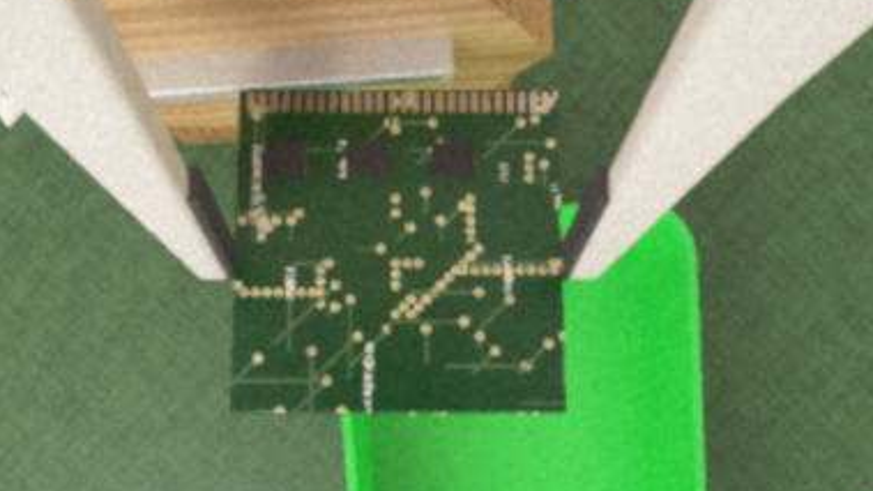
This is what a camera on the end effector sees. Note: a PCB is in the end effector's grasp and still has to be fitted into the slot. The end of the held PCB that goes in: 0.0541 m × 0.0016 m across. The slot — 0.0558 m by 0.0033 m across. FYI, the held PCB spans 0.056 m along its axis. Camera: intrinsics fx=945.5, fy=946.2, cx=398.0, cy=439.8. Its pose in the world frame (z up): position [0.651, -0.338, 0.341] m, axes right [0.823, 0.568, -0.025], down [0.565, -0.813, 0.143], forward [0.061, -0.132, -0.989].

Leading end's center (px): (398, 92)
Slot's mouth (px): (281, 89)
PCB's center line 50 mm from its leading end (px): (398, 378)
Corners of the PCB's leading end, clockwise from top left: (243, 89), (553, 89), (551, 94), (245, 94)
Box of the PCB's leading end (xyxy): [243, 89, 553, 94]
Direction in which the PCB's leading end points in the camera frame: [0.00, -0.99, 0.16]
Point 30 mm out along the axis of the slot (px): (295, 266)
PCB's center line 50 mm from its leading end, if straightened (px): (417, 383)
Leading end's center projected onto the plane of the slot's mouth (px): (397, 79)

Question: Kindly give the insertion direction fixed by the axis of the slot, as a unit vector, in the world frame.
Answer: [-0.62, 0.78, 0.00]

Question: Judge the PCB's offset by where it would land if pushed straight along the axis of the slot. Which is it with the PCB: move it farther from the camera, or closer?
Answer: Move it farther from the camera, 2.7 mm.

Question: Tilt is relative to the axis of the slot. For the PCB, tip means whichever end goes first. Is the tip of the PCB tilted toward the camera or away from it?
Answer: away

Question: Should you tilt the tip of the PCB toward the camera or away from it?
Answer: toward

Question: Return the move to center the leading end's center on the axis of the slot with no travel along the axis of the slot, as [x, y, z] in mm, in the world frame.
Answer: [-15.8, -12.5, -1.2]

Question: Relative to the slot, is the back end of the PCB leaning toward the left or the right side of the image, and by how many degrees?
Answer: Toward the left side, 4 degrees

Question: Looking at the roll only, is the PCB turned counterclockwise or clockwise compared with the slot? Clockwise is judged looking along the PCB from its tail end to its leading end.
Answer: Clockwise
